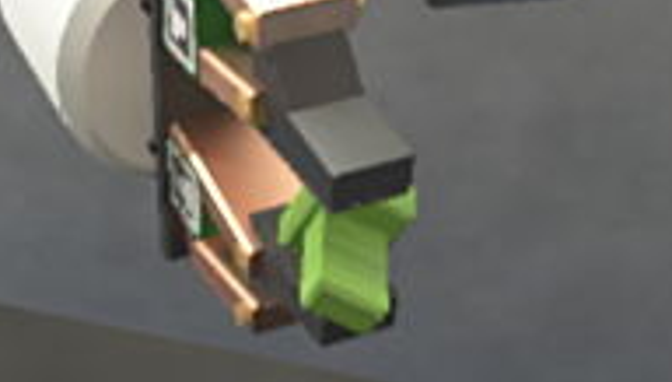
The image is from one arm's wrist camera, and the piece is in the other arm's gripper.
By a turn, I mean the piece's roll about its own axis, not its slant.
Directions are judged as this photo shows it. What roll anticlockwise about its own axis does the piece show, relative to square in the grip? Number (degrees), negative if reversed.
-27

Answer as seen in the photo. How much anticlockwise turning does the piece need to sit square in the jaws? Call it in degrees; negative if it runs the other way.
+27

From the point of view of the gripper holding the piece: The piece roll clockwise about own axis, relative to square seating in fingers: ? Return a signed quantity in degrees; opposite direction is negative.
-27
